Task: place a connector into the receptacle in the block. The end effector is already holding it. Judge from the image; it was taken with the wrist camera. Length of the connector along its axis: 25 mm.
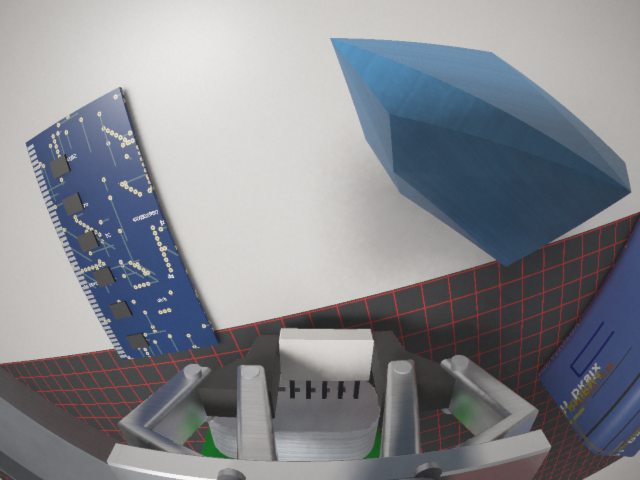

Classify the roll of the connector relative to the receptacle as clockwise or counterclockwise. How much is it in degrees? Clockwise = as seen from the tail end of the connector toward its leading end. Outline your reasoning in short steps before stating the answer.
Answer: Across its leading end, its midline runs from [290, 396] to [357, 397]
Matched to the receptacle, that would run from [290, 396] to [357, 397]
So it's rolled about 0°
Answer: 0 degrees
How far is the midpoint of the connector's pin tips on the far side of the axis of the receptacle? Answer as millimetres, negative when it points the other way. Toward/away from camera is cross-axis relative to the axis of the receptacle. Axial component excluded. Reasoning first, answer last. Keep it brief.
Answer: Leading end at [324, 397], receptacle at [312, 389]
Gap along the axis ≈ 1.9 mm
Pushed straight in, it lands at [324, 401]
Its miss has a component of 11.8 px closer to the camera
Scale that way ≈ 2.06 px/mm
Offset = 11.8 / 2.06 = 5.7 mm
Answer: -5.7
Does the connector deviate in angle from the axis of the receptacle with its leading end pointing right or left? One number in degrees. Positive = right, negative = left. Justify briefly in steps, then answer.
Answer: Leading end at [324, 397]
20 mm back along its center line: [325, 349]
If it were straight, that would be at [326, 349]
The difference has a component of 0.2 px left
At about 3.43 px/mm, that's 0.2 / 3.43 = 0.1 mm
Its tail end leans asin(0.1 / 20) = 0° that way
Answer: 0
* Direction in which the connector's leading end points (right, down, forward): [-0.02, 0.94, 0.33]
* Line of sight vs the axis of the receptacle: 46 degrees
